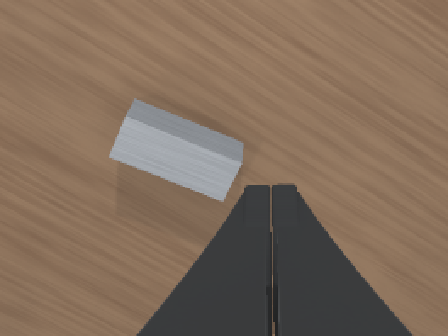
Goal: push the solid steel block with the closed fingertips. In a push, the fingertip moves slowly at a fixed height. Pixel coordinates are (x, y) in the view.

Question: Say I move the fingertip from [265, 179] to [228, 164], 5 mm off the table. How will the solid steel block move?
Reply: It slides along with almost no turn.
